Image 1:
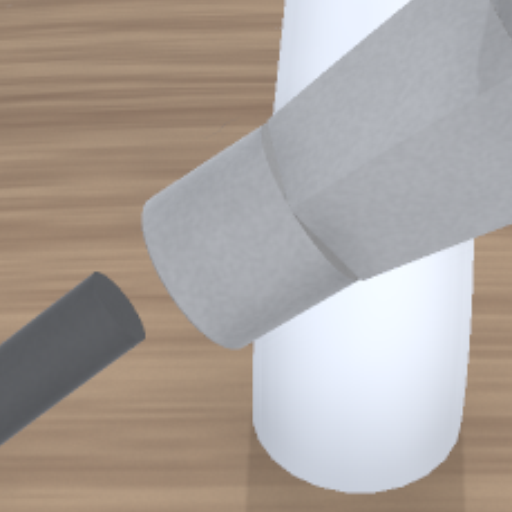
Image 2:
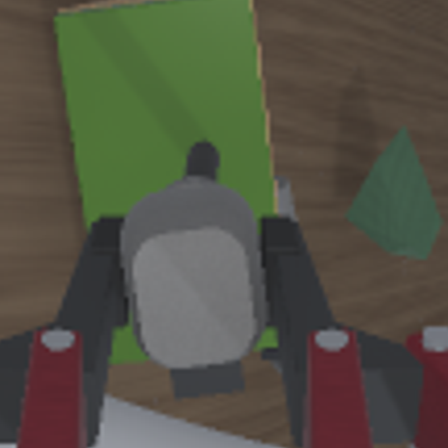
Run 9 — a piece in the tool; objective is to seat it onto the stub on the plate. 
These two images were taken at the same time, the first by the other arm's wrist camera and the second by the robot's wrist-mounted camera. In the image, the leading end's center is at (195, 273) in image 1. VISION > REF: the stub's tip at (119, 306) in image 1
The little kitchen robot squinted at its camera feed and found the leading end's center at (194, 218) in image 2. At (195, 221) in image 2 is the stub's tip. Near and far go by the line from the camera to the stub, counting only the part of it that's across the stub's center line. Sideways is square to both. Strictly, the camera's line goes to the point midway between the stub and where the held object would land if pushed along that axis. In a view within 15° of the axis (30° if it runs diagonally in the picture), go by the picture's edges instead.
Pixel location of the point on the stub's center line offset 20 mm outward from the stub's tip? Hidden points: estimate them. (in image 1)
(256, 206)
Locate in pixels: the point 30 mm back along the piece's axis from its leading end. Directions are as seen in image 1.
(424, 134)
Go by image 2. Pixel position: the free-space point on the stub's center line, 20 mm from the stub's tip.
(191, 248)
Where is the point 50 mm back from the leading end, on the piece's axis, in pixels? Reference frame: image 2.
(194, 254)
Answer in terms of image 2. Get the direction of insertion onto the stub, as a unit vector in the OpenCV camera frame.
[0.04, -0.12, 0.99]
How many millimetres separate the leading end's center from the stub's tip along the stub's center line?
10.6 mm
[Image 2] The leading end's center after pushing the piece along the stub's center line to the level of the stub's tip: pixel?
(196, 205)
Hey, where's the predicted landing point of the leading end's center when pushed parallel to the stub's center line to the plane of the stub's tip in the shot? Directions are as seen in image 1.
(122, 326)
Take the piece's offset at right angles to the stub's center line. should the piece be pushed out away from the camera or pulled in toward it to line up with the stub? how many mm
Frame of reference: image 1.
pushed out away from the camera, 3.7 mm
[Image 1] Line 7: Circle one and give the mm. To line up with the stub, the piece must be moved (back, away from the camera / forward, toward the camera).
Back, away from the camera, 3.7 mm
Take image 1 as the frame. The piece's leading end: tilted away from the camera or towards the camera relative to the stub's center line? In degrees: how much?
away, 9 degrees
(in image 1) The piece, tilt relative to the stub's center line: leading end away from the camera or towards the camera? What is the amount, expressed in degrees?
away, 9 degrees
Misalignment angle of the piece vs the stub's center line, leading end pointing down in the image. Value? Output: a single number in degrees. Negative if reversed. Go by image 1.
-3
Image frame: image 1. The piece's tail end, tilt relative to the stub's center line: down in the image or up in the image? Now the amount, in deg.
down, 3 degrees
